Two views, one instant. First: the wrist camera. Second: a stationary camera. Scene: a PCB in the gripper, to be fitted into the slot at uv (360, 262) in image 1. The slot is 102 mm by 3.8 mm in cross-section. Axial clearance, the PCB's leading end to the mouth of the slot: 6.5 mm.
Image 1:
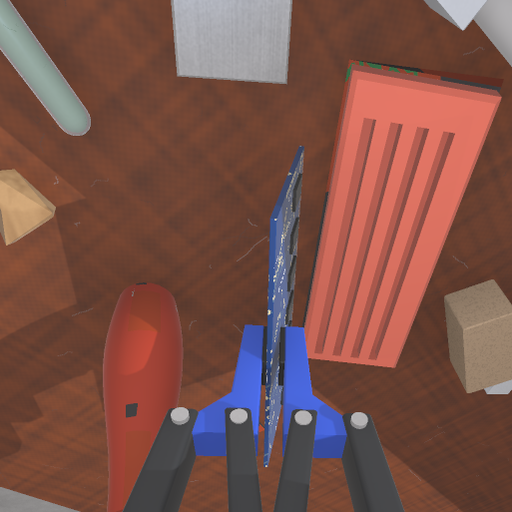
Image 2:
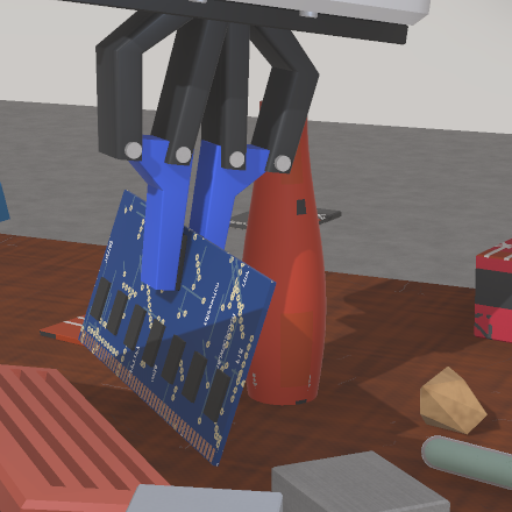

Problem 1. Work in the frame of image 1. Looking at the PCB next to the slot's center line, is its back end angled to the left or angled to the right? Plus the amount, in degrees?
6.1° left
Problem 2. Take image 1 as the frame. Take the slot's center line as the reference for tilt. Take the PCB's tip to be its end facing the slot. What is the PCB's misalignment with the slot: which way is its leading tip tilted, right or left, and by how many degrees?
Right, 6.1 degrees
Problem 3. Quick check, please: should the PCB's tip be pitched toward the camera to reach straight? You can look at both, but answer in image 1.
Yes
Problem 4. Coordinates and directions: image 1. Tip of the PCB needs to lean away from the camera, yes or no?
No
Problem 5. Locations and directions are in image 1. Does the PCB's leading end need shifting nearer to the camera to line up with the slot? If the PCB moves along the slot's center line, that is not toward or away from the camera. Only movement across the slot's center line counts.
yes
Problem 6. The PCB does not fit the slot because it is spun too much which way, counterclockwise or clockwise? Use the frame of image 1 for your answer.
counterclockwise
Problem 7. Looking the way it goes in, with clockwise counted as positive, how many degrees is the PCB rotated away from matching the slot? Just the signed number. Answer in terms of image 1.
-3.7
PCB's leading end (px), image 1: (292, 281)
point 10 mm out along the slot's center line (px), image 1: (362, 277)
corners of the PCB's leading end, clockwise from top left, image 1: (298, 154), (303, 154), (288, 371), (285, 370)
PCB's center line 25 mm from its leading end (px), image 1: (282, 321)
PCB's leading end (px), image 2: (140, 396)
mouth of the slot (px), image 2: (63, 422)
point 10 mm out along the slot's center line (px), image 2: (69, 387)
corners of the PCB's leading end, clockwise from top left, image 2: (80, 342), (85, 343), (213, 462), (208, 461)
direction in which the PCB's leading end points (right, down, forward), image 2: [-0.29, 0.95, 0.06]
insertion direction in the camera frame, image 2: [-0.18, 0.98, 0.07]
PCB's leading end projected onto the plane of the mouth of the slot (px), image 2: (136, 418)
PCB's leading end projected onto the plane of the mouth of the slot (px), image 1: (293, 271)
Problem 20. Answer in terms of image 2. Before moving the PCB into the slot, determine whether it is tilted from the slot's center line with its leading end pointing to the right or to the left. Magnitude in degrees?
7.0° left
